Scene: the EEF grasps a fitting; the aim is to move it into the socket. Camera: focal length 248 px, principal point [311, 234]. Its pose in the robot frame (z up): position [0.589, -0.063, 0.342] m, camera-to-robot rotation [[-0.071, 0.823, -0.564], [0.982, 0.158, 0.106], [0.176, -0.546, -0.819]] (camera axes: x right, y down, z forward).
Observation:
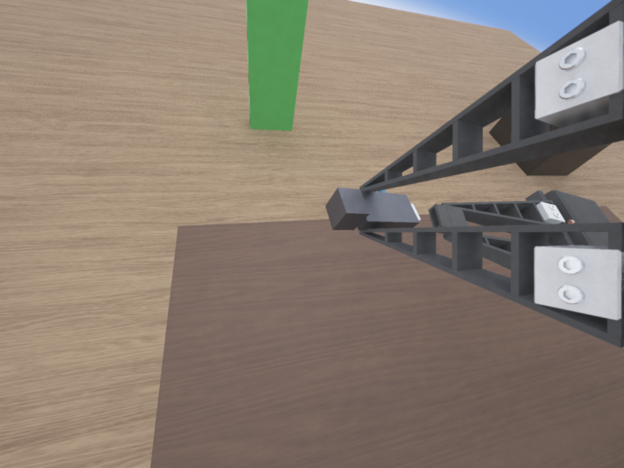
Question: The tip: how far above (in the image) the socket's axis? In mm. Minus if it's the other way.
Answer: 0.3

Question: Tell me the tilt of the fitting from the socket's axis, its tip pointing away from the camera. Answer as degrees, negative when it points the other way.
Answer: 14

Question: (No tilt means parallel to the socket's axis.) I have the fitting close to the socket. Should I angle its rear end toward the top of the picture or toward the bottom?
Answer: Top

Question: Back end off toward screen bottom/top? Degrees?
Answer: Toward screen bottom, 7°

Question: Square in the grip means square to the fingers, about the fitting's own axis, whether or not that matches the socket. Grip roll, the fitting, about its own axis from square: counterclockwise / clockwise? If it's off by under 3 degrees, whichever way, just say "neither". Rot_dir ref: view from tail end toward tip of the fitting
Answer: Counterclockwise

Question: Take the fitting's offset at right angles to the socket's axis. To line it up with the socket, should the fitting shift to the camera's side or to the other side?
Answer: the camera's side

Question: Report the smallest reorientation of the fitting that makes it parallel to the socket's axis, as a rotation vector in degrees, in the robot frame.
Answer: [5, -1, -15]

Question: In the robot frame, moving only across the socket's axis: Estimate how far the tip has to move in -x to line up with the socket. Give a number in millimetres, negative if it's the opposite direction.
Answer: -3.1

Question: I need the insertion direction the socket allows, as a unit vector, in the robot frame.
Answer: [-0.05, 0.99, -0.10]

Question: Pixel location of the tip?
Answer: [415, 212]

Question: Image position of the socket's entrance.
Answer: [434, 217]

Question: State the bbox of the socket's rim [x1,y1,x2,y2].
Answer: [430, 207, 438, 227]

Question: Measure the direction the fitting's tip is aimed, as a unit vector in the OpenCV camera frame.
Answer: [0.91, 0.00, 0.42]

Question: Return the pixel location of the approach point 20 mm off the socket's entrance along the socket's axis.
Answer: [410, 212]

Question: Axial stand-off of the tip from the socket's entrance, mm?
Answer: 13.5 mm

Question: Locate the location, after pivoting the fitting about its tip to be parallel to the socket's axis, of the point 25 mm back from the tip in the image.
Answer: [384, 206]

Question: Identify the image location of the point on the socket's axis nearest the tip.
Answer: [418, 214]

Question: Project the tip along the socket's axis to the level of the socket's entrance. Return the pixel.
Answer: [431, 216]
